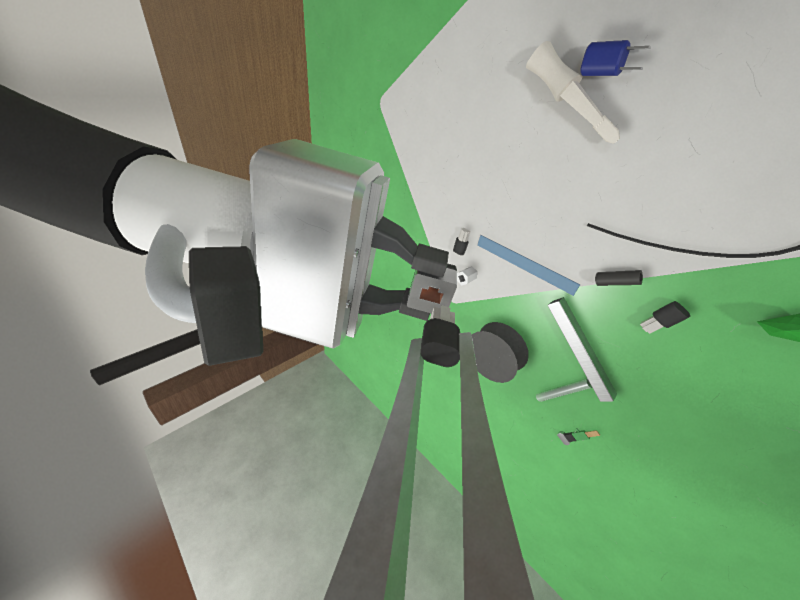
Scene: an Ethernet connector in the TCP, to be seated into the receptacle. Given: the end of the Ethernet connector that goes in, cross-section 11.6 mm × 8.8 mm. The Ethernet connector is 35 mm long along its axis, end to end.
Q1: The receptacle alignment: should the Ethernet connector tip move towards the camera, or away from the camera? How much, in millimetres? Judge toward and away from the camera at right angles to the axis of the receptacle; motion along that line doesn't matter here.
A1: towards, 4 mm
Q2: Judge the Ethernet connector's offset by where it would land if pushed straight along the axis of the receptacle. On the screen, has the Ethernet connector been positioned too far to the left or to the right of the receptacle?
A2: It has been positioned too far to the right.
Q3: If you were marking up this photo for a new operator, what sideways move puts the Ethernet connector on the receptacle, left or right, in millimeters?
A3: Left, 7 mm
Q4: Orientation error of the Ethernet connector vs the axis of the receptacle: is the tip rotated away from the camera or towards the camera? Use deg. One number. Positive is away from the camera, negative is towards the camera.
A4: 5
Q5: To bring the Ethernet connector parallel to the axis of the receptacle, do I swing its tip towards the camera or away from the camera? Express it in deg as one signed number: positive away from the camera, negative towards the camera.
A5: -5
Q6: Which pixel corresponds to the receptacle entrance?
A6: [431, 296]
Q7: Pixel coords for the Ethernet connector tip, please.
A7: [442, 314]
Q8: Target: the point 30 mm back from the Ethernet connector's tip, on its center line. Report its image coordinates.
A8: [440, 348]
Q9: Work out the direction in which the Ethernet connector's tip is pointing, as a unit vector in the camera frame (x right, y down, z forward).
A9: [0.15, -0.48, 0.86]
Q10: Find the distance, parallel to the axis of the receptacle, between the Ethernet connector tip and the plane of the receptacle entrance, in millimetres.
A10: 11 mm
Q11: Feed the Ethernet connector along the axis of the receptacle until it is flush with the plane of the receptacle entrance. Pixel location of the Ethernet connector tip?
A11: [443, 303]
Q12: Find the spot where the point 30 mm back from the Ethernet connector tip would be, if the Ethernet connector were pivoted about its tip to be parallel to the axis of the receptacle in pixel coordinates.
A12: [441, 352]
